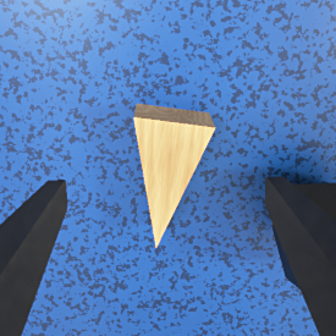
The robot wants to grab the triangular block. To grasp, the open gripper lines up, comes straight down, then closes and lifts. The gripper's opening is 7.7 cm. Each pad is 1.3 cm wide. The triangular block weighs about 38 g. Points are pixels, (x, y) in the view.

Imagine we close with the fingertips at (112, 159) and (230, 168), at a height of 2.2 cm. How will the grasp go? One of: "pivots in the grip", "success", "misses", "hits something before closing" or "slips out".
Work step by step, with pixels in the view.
Way in: clear.
The fingers overlap it by 0.6 cm from their tips.
Width at the pads: 3.7 cm
Once gripped, the pads press on it about 15° from head-on.
Weight: about 38 g
Center of mass: (167, 156), 0.1 cm horizontally from the middle of where it's gripped
The pads can hold that.
Answer: success
